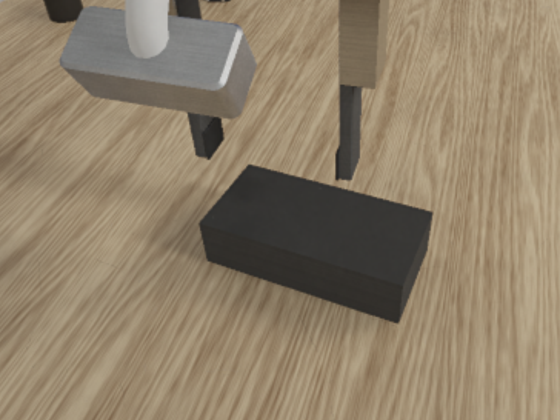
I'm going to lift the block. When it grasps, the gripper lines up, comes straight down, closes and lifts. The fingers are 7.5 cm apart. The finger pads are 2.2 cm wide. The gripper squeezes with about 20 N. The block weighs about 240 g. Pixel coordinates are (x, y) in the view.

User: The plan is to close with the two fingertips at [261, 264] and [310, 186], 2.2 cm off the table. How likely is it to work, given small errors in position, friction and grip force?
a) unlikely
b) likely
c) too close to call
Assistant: b
